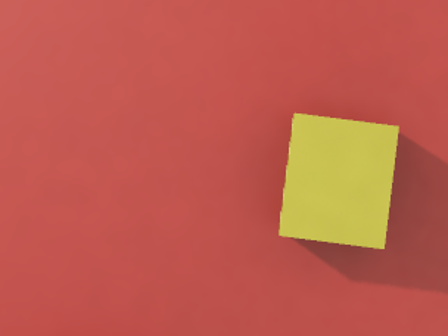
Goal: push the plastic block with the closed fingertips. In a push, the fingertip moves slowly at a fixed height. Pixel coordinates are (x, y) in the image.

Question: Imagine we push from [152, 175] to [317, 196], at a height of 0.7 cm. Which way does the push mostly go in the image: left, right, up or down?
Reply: right

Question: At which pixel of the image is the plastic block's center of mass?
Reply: [337, 179]

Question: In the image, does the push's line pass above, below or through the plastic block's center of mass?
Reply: Below it

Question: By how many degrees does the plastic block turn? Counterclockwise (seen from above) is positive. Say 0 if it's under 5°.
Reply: 29
